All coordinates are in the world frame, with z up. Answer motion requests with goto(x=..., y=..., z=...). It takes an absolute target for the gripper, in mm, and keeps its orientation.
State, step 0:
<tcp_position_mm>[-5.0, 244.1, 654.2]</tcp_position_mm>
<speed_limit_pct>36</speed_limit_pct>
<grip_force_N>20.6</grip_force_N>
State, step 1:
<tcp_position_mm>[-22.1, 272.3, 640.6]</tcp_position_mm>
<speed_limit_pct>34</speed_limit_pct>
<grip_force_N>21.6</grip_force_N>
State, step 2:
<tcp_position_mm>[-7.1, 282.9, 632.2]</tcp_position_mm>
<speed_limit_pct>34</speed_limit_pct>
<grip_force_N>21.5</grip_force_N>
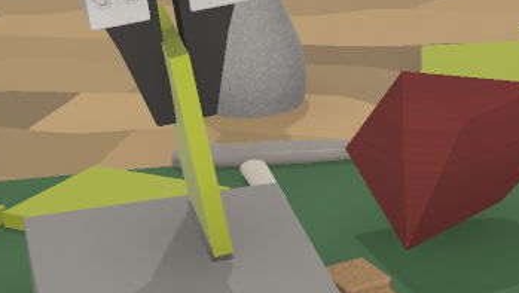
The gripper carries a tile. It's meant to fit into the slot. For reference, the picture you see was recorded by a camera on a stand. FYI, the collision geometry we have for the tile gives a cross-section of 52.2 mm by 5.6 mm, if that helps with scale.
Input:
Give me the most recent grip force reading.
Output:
21.5 N

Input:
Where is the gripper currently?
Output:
[-7.1, 282.9, 632.2]
